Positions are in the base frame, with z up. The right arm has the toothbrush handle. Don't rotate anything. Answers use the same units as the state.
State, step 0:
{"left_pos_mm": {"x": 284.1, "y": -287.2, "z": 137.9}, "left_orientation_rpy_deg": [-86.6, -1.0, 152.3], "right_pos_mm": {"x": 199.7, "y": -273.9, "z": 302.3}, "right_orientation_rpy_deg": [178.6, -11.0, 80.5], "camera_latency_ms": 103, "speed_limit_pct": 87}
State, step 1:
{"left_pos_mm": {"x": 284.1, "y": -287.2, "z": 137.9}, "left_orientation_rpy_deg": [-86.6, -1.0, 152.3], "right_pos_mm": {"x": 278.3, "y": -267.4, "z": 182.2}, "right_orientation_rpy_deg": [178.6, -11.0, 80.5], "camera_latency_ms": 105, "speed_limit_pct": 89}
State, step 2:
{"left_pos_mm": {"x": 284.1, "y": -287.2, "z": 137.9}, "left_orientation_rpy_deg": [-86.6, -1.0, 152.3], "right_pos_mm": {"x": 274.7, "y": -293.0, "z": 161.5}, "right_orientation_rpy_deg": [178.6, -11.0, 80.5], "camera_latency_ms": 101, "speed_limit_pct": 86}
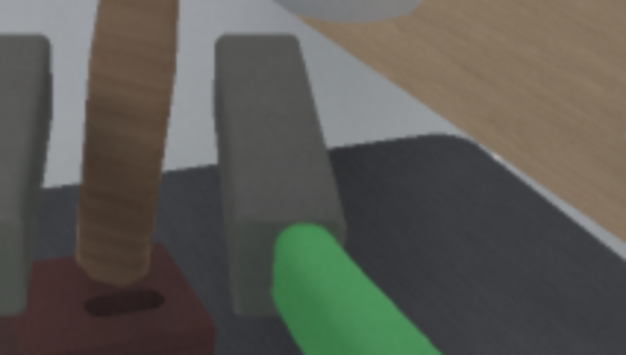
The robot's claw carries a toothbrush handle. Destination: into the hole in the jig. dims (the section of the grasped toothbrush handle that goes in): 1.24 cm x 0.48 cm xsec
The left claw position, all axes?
{"x": 284.1, "y": -287.2, "z": 137.9}
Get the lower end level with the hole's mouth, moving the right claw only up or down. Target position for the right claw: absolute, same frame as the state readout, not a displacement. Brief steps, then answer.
Now at {"x": 274.7, "y": -293.0, "z": 161.5}
Move by {"x": 0.0, "y": 0.0, "z": -2.0}
x: 274.7 + 0.0 = 274.7
y: -293.0 + 0.0 = -293.0
z: 161.5 - 2.0 = 159.5
Final answer: {"x": 274.7, "y": -293.0, "z": 159.5}
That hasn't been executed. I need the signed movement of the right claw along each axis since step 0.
{"x": 75.0, "y": -19.1, "z": -140.8}
